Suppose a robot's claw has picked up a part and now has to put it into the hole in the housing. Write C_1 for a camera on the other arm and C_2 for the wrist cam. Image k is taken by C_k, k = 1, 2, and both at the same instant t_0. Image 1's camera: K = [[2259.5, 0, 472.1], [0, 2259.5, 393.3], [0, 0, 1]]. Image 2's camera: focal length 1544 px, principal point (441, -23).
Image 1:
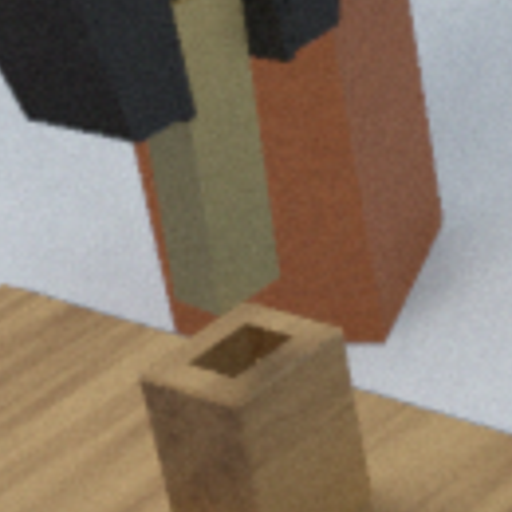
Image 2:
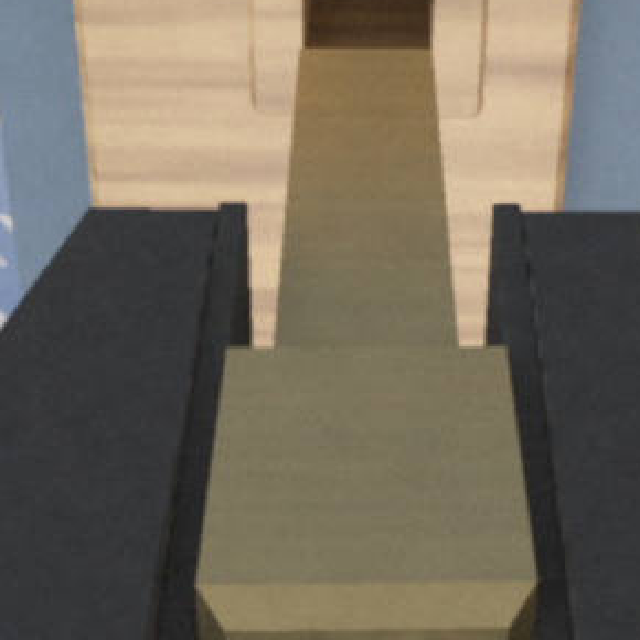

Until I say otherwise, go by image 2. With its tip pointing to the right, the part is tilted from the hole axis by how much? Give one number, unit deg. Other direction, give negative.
-1
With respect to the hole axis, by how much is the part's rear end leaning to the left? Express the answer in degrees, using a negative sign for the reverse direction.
-1
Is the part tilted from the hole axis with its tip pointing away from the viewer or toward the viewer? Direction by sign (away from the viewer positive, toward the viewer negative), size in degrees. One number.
5
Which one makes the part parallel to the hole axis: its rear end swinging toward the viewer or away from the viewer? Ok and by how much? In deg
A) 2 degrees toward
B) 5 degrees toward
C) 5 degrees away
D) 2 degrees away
C
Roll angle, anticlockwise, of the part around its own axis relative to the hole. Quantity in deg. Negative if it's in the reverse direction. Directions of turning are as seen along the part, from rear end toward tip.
0
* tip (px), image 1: (227, 287)
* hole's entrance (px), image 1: (240, 350)
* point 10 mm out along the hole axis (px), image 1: (220, 256)
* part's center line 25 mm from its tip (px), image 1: (189, 42)
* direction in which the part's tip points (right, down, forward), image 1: [0.07, 0.82, 0.57]
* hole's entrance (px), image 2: (367, 35)
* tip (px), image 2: (365, 91)
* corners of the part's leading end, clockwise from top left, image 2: (299, 48), (432, 49), (429, 133), (299, 132)
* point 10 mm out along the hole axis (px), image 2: (364, 122)
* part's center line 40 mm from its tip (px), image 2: (365, 592)
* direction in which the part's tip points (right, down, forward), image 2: [-0.05, -0.40, 0.91]
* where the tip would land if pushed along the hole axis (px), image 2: (367, 34)
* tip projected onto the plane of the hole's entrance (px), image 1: (240, 350)
